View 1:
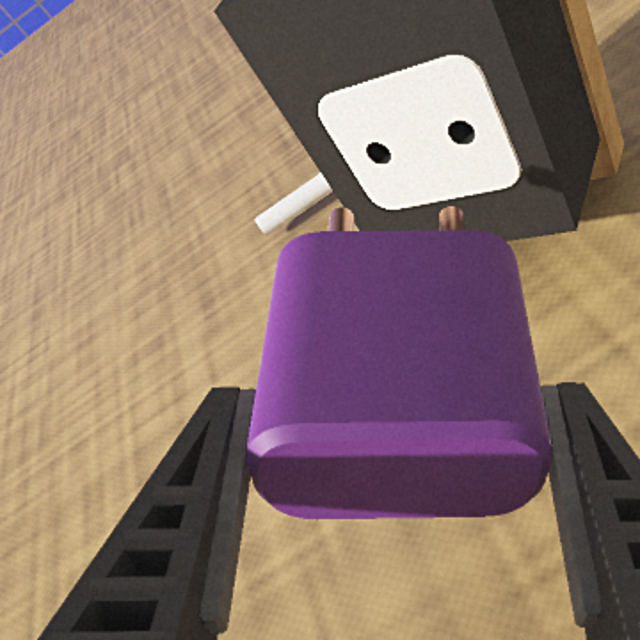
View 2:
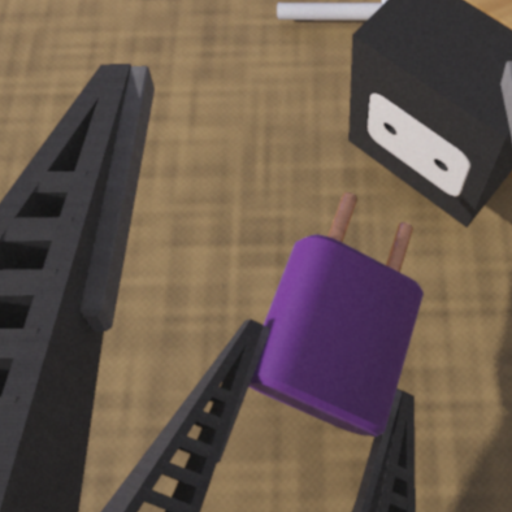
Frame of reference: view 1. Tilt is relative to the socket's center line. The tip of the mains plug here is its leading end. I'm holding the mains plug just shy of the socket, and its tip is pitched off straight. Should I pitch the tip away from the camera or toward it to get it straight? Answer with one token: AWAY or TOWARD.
TOWARD
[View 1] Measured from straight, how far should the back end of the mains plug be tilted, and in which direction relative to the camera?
16°, away from the camera
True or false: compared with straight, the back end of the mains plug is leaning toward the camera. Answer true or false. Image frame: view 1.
true
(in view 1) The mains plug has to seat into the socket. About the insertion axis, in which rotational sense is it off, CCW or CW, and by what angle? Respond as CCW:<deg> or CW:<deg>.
CW:26
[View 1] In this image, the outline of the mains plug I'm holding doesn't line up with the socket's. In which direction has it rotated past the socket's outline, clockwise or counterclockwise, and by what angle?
Clockwise, 26°.
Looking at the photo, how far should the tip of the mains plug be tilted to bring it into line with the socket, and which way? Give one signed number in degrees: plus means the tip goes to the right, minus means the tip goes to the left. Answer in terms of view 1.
14°
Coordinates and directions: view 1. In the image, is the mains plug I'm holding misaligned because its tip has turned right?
No
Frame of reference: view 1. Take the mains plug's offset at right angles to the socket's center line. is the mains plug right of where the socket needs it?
yes
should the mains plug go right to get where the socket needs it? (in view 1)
no
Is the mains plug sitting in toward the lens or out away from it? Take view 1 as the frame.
in
